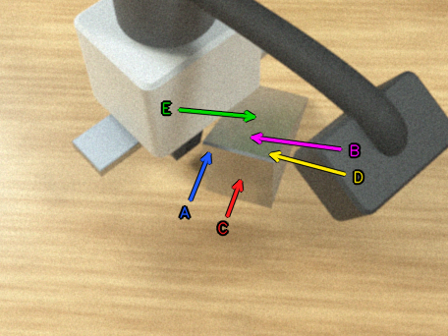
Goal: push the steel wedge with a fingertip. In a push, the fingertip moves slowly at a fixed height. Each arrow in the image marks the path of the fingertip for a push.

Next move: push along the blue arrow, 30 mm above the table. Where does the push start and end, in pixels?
From (190, 199) to (208, 154)

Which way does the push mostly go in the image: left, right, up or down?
up

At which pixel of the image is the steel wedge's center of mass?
(253, 144)

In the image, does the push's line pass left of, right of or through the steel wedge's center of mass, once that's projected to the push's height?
Left of it

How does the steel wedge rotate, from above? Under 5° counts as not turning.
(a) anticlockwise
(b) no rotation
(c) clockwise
c
